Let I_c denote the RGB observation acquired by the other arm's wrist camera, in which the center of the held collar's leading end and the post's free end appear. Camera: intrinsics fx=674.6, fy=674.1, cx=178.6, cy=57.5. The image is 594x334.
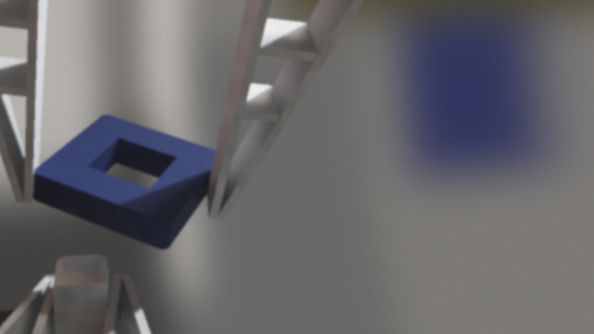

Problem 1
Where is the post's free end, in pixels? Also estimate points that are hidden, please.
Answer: (81, 263)
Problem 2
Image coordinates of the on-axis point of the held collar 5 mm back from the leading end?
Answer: (132, 166)
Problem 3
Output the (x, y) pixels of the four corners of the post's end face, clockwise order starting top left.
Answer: (64, 256), (98, 254), (98, 270), (62, 273)
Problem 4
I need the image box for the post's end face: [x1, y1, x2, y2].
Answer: [62, 254, 98, 273]
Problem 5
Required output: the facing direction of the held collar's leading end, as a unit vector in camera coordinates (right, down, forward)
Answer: [-0.14, 0.91, 0.39]
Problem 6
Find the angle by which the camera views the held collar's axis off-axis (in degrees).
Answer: 56°
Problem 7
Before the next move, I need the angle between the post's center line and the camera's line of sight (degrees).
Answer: 63°
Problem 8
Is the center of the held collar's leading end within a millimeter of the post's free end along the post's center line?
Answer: no
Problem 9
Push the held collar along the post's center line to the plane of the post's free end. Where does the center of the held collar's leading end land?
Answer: (130, 230)
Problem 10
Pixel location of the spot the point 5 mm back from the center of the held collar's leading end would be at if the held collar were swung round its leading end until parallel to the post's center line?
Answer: (129, 164)
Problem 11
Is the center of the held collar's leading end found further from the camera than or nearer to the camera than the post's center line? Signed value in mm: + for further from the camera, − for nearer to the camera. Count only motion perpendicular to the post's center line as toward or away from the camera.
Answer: 12.8
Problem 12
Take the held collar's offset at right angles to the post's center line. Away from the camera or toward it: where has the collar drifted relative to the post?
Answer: Away from it
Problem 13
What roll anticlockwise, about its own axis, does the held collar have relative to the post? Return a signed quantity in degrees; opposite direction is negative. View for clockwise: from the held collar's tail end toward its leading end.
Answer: -28
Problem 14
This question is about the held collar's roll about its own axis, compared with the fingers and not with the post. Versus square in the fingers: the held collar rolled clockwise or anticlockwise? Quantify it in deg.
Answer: clockwise, 25°
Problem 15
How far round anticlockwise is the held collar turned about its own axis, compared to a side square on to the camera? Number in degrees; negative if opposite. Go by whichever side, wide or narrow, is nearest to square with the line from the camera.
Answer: -22
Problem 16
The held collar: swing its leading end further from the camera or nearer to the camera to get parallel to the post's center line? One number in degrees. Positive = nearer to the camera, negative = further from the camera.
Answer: 13
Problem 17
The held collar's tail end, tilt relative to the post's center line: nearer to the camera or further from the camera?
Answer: nearer
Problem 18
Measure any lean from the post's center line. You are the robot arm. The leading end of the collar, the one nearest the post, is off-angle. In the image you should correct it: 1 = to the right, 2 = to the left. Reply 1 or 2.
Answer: 1
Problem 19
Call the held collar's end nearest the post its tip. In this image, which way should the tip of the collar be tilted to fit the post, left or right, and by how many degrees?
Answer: Right, 7 degrees
